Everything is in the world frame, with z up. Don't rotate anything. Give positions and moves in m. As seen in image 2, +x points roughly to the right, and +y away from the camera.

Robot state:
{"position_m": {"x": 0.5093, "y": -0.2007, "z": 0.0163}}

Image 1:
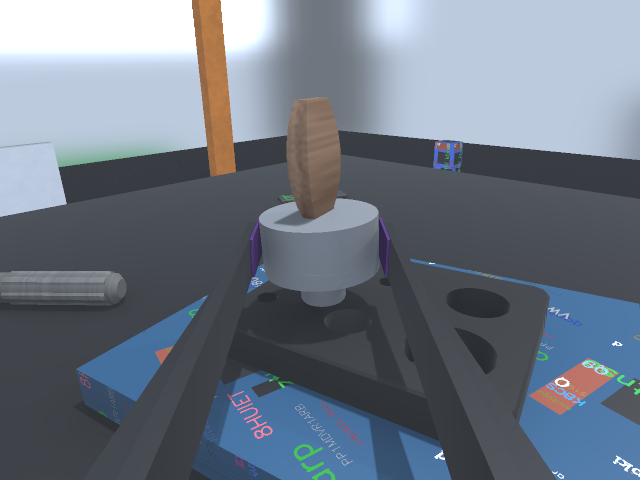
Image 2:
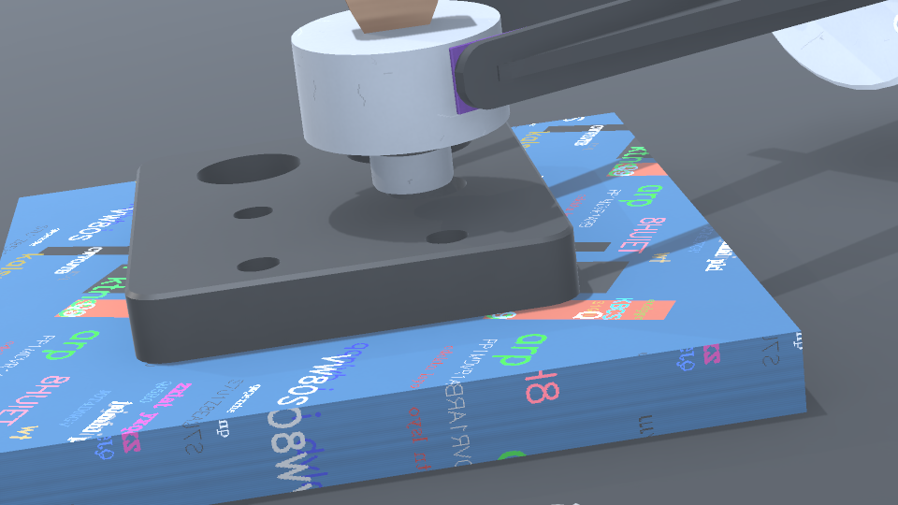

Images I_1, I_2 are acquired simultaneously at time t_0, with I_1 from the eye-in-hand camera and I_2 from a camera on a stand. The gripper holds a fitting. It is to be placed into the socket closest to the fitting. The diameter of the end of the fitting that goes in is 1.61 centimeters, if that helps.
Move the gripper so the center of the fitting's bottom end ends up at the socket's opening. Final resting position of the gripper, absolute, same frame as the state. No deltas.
{"x": 0.5126, "y": -0.1890, "z": 0.0114}
